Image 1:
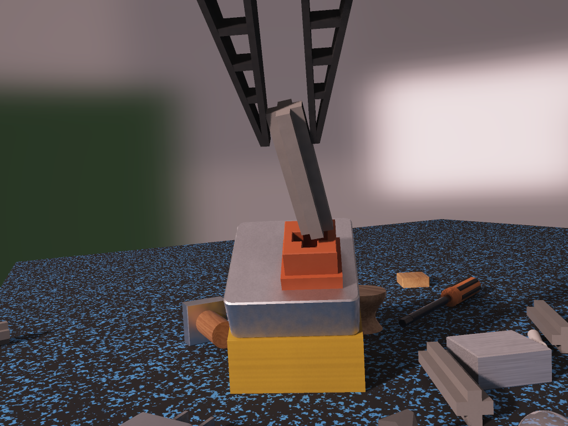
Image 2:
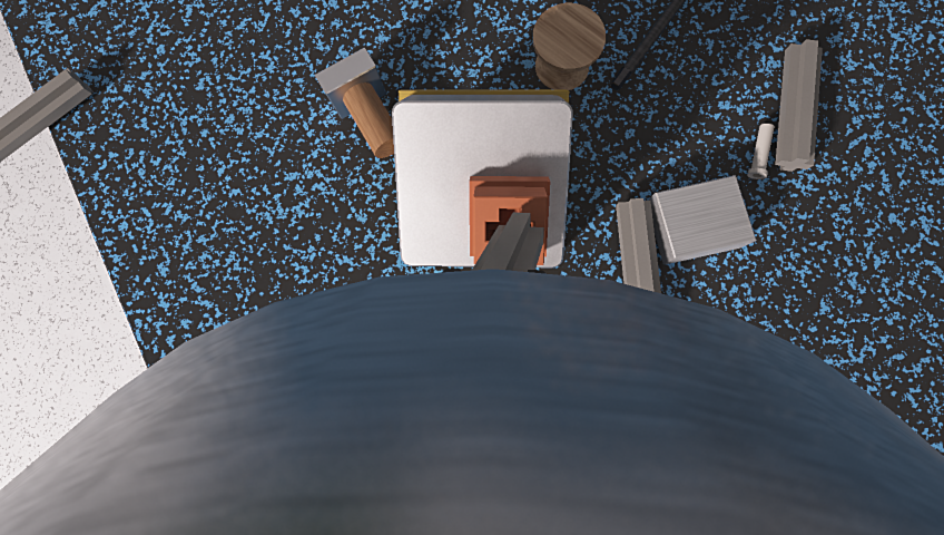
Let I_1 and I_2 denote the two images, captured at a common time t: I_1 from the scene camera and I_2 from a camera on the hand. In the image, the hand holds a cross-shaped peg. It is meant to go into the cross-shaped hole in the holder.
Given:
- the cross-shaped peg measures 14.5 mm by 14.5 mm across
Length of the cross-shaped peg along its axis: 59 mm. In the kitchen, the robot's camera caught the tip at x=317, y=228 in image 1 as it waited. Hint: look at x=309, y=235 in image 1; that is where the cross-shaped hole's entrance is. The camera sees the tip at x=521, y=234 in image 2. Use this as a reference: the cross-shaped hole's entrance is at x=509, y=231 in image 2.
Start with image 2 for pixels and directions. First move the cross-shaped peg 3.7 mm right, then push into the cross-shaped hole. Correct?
Not yet. That move goes the wrong way. Tilt the cross-shaped peg's tail end 9 degrees right and 3 degrees away from the camera, pivoting on its tip. Shift the cross-shaped peg 3.7 mm left. Then guide it straight in.
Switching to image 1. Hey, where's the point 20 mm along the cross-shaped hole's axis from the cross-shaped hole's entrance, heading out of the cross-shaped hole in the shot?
x=307, y=199
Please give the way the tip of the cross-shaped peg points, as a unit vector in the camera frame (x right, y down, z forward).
[0.26, 0.80, 0.54]
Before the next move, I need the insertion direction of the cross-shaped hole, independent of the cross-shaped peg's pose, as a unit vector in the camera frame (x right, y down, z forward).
[0.09, 0.80, 0.59]
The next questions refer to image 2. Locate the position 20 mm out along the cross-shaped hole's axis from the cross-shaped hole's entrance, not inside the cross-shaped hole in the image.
x=511, y=253
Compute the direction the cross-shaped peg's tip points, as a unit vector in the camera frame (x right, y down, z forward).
[0.20, -0.34, 0.92]
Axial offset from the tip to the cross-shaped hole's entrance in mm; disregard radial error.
3.5 mm
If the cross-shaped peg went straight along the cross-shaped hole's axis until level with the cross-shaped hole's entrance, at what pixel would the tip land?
x=520, y=231
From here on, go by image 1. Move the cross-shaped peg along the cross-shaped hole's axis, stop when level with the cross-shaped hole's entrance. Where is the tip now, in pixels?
x=317, y=234
